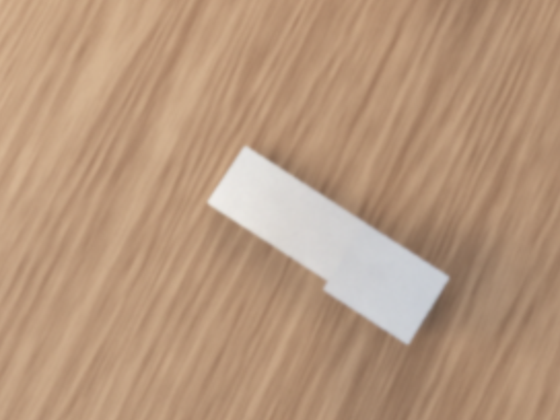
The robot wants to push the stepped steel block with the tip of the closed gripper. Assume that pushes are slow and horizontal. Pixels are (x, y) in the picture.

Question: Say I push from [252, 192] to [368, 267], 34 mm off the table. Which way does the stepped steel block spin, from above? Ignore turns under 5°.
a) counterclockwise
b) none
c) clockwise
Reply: b
